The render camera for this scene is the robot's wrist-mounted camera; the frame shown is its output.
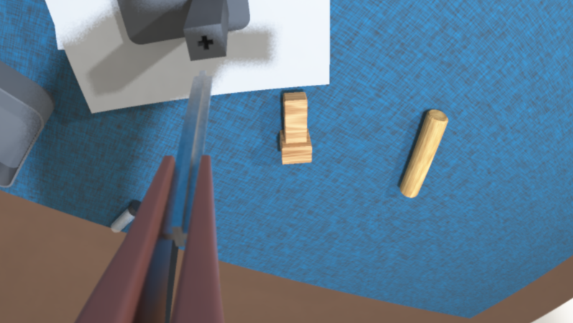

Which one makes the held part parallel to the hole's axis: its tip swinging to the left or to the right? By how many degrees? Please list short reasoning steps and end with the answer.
Tip at (203, 78)
50 mm back along its center line: (190, 155)
If it were straight, that would be at (192, 164)
The difference has a component of 2.9 px to the left
At about 3.29 px/mm, that's 2.9 / 3.29 = 0.9 mm
Its tail end leans asin(0.9 / 50) = 1° that way, so its tip points to the right
Answer: 1° left

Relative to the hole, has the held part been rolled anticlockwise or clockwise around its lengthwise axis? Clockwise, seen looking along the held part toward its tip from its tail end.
Clockwise

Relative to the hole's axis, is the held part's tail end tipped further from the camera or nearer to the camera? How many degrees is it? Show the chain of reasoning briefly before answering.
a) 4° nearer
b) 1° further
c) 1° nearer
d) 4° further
Tip at (203, 78)
50 mm back along its center line: (190, 155)
If it were straight, that would be at (192, 164)
The difference has a component of 7.8 px nearer to the camera
At about 2.38 px/mm, that's 7.8 / 2.38 = 3.3 mm
Its tail end leans asin(3.3 / 50) = 4° that way, so its tip points further from the camera
Answer: a

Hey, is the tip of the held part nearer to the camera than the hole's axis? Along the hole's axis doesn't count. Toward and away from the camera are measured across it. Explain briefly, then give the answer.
Tip at (203, 78), hole at (205, 42)
Gap along the axis ≈ 41.1 mm
Pushed straight in, it lands at (209, 36)
Its miss has a component of 6.8 px nearer to the camera
Scale that way ≈ 1.78 px/mm
Offset = 6.8 / 1.78 = 3.8 mm
Answer: Yes

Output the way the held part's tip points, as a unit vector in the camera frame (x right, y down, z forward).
[-0.02, -0.70, 0.71]

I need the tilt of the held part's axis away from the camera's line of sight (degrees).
28

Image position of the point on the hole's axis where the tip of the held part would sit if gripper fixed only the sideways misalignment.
(197, 85)
